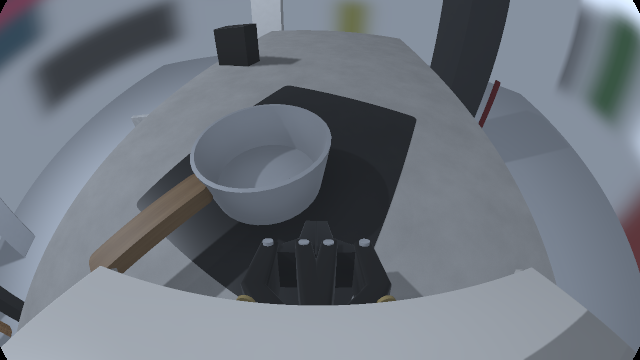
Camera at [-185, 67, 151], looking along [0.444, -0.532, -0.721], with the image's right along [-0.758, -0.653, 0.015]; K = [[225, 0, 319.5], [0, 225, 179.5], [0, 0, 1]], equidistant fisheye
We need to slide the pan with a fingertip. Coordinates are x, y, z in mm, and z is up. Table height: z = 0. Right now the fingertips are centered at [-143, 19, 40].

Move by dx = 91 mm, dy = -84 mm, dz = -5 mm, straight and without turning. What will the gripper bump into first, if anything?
The pan

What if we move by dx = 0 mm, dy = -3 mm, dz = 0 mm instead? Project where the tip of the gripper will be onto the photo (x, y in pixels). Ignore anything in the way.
[320, 232]

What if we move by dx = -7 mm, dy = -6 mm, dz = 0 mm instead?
[332, 235]
